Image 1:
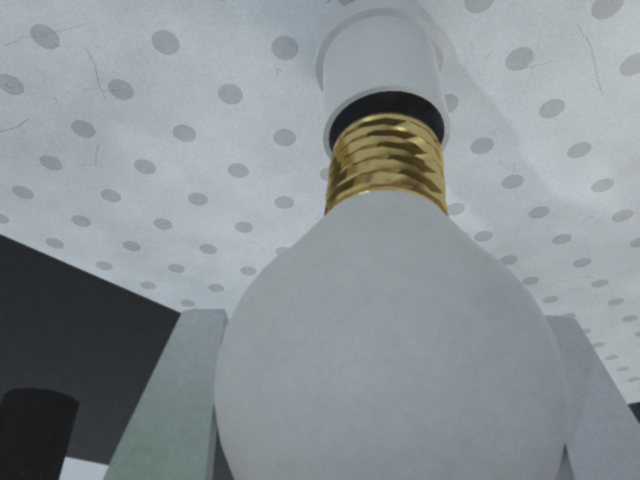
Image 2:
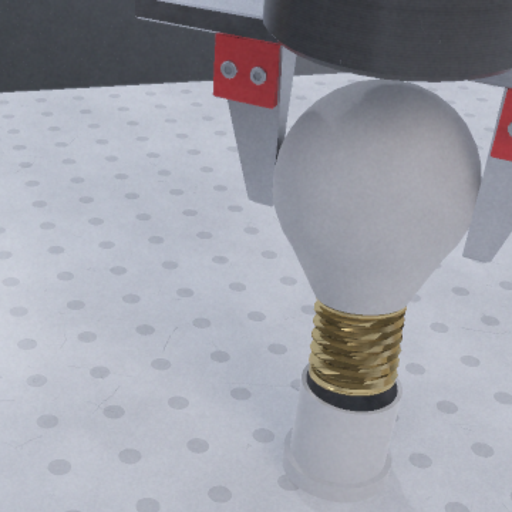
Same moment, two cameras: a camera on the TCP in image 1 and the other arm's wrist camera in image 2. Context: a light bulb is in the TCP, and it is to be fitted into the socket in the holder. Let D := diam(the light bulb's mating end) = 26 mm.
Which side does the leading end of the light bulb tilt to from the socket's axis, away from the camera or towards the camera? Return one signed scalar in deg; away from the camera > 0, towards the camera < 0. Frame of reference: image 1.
7
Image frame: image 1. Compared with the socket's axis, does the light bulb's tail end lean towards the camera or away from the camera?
Towards
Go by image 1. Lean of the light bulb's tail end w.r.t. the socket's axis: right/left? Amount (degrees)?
4 degrees left
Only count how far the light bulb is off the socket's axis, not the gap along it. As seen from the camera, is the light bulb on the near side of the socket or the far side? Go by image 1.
far
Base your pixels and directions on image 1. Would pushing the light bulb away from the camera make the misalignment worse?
Yes
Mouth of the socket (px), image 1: (385, 138)
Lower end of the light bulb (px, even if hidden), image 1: (385, 156)
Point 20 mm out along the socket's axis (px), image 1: (392, 203)
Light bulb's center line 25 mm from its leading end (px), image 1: (384, 234)
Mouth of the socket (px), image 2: (351, 382)
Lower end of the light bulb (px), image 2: (351, 375)
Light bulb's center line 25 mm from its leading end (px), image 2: (360, 297)
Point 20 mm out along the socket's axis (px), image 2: (363, 327)
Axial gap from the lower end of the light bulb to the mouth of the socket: 3.9 mm
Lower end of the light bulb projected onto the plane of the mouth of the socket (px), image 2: (349, 386)
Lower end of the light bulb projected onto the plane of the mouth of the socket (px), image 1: (384, 144)
